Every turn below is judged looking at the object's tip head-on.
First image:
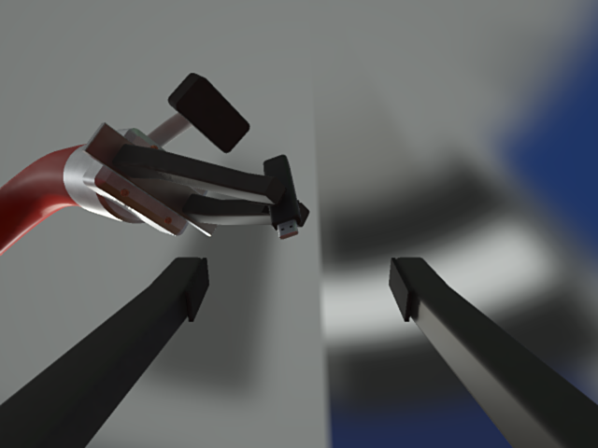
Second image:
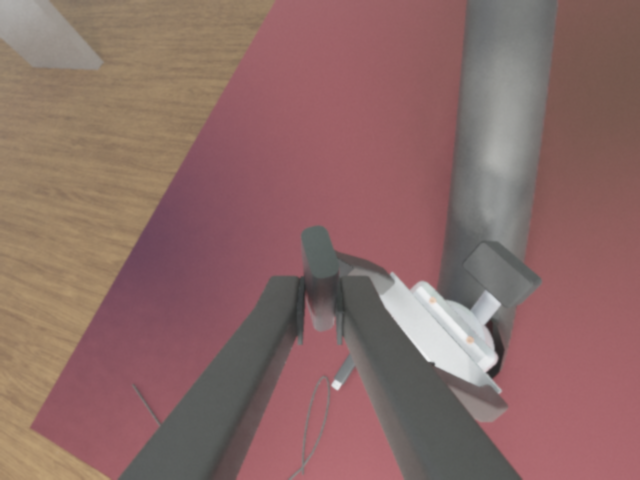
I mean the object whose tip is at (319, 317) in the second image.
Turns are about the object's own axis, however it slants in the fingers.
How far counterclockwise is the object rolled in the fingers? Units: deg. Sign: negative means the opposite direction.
-16
